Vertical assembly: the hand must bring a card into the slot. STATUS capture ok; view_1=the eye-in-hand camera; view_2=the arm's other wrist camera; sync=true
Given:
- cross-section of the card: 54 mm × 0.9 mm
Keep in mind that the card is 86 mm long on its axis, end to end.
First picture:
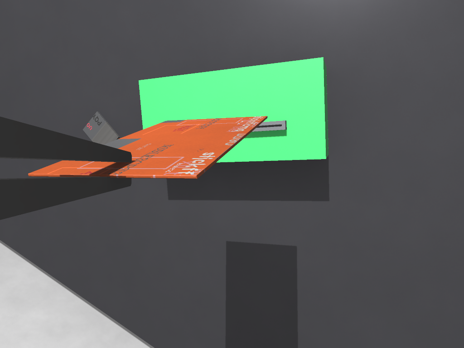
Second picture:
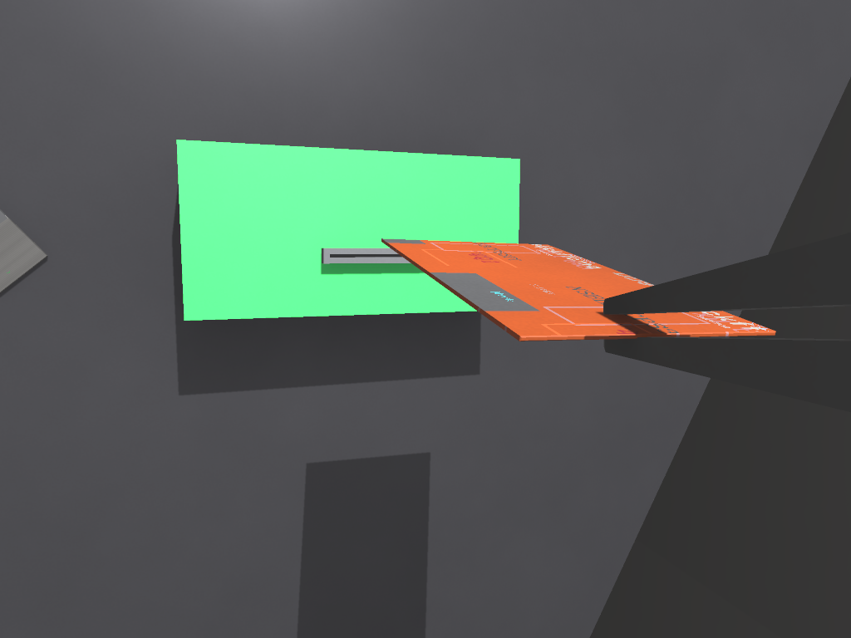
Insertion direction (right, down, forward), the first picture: [0.32, -0.13, 0.94]
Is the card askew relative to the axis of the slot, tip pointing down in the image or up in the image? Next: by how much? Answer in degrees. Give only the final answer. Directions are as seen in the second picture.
Up, 11 degrees
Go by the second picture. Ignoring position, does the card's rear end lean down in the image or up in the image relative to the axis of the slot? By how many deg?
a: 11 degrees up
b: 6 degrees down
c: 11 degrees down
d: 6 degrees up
c
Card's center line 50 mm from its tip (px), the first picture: (167, 143)
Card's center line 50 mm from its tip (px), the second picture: (553, 284)
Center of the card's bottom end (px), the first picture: (214, 119)
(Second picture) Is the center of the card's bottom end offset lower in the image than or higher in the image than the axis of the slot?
Higher
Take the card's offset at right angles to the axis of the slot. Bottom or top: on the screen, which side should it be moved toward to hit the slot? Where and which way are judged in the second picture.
bottom
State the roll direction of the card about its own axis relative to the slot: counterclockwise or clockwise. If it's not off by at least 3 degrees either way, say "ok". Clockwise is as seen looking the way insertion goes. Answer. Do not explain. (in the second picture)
ok
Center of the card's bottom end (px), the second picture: (468, 243)
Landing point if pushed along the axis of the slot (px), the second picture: (409, 244)
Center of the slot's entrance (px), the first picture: (241, 127)
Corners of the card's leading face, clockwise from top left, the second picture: (386, 238), (543, 244), (543, 247), (385, 241)
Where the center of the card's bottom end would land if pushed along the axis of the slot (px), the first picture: (246, 121)
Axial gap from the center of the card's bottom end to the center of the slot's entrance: 59 mm
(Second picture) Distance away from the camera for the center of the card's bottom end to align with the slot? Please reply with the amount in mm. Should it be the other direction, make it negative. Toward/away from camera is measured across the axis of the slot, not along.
-4
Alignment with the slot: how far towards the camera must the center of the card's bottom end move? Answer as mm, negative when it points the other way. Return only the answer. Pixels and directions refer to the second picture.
4
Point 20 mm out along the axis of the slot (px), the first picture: (231, 127)
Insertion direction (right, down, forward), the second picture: [-0.33, -0.10, 0.94]
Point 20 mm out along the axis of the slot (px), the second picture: (415, 256)
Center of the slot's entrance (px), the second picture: (399, 255)
